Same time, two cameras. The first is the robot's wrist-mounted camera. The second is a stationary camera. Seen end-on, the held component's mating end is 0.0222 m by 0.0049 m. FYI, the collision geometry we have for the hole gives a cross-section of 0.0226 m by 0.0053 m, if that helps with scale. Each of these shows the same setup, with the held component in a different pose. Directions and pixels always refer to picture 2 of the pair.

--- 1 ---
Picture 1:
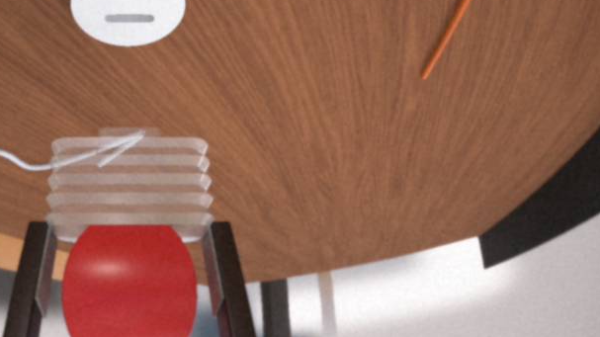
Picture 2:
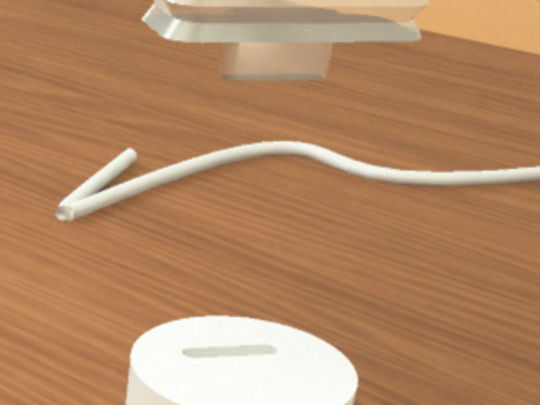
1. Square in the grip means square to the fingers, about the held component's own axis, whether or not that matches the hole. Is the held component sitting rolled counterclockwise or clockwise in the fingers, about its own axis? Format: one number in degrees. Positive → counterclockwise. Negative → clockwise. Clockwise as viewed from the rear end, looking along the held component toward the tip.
0.0
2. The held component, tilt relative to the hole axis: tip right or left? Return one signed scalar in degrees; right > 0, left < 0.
0.0
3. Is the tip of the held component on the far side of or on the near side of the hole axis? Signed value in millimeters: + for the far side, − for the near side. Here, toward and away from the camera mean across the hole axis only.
0
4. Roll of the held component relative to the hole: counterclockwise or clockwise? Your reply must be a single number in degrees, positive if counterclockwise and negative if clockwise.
0.0
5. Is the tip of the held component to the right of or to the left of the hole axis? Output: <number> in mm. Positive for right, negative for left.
0
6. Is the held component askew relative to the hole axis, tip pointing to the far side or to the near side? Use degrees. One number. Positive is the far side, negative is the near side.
0.0
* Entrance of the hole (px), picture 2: (230, 351)
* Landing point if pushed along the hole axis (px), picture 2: (230, 351)

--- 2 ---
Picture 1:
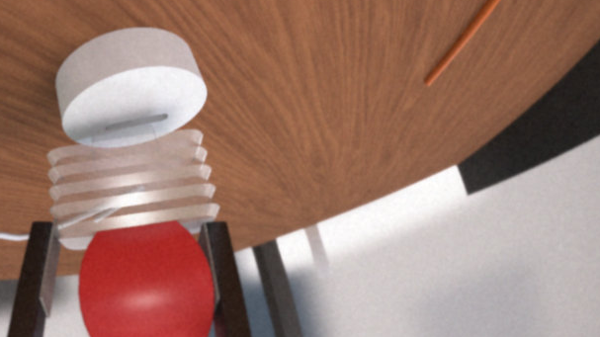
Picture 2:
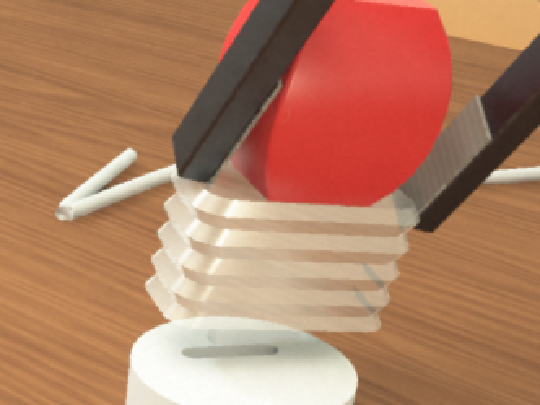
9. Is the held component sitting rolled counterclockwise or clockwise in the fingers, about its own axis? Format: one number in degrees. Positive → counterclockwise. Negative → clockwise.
3.0
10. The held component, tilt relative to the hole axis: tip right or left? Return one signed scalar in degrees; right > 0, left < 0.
-6.7
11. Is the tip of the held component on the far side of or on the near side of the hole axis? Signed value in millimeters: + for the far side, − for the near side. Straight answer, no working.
4
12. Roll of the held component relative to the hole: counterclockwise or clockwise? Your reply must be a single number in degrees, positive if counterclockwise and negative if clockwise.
2.9
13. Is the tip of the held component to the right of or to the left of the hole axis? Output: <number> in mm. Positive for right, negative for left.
4
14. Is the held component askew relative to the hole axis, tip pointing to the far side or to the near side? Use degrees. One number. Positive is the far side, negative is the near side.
0.6
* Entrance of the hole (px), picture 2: (230, 351)
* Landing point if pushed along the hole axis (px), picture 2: (251, 346)

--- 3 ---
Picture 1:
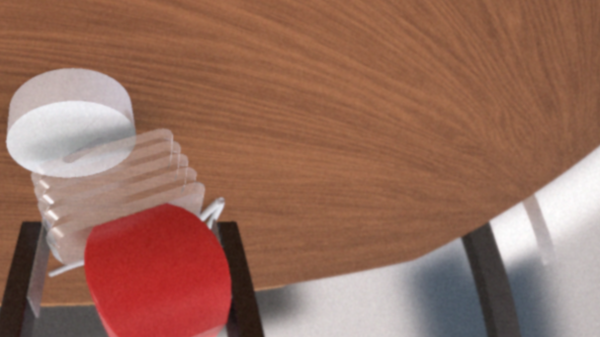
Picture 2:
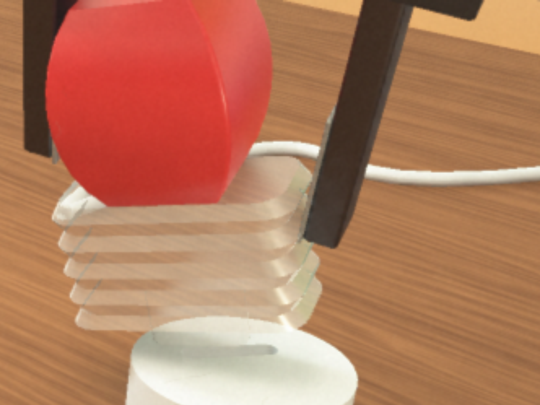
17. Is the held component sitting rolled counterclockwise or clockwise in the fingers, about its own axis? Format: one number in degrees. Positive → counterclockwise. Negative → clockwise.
2.6
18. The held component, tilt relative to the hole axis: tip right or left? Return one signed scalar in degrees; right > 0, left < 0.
14.5
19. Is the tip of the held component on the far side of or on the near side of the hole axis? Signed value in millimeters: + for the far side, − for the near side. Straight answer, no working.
-4
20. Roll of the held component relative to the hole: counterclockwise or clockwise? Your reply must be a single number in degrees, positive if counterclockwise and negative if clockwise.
-35.5
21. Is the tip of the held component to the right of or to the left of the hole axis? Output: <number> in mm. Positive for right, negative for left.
-7
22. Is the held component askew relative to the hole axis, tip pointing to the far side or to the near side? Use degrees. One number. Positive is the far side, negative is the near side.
6.2
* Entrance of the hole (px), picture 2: (230, 351)
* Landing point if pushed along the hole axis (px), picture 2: (199, 355)
